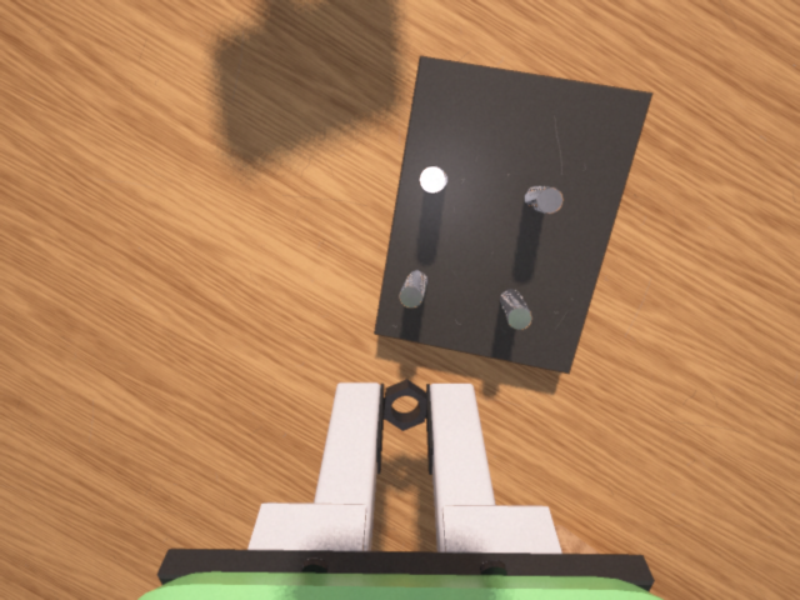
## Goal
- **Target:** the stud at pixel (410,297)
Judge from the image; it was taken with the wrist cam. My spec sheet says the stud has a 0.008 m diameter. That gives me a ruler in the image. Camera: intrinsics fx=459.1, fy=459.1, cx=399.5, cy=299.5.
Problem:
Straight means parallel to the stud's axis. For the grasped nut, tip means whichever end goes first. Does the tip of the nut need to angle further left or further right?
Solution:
Further right
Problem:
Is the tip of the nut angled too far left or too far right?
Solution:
Too far left
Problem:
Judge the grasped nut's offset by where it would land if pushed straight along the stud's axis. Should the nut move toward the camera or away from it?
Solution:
toward
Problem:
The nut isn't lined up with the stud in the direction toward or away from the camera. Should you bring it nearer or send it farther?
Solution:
Nearer
